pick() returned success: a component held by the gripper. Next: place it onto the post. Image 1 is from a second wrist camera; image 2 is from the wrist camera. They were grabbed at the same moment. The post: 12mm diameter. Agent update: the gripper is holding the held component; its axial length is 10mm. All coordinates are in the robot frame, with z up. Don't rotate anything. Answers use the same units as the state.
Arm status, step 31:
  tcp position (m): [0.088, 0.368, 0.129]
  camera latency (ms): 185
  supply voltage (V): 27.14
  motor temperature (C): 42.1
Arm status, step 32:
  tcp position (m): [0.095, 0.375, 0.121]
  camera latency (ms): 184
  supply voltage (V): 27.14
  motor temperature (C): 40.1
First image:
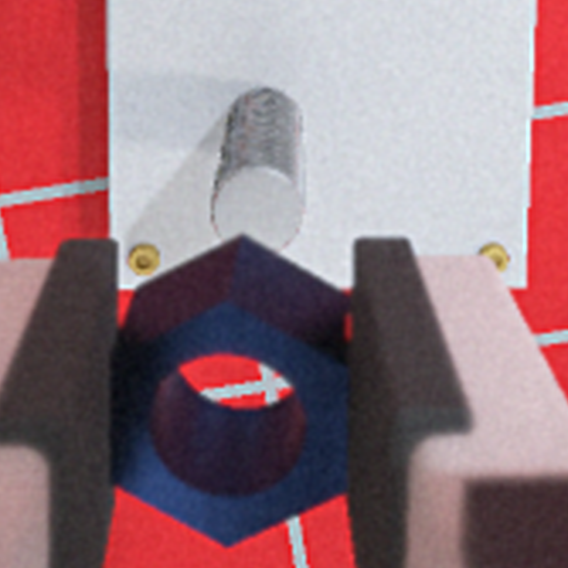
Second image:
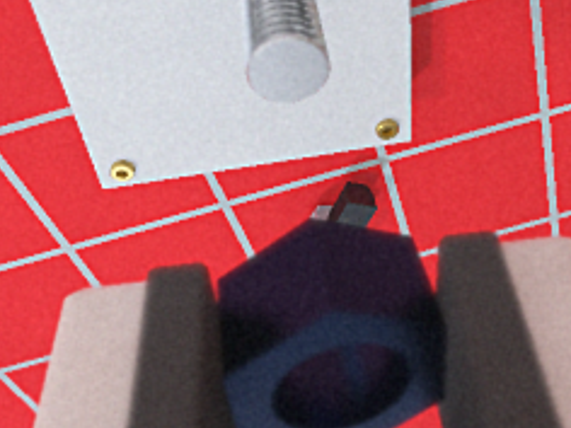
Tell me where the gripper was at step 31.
[0.088, 0.368, 0.129]

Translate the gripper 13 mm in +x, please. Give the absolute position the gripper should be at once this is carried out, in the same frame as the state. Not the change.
[0.108, 0.375, 0.121]

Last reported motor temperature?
40.1 C

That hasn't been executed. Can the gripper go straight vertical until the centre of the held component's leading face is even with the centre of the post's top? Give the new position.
[0.095, 0.375, 0.090]
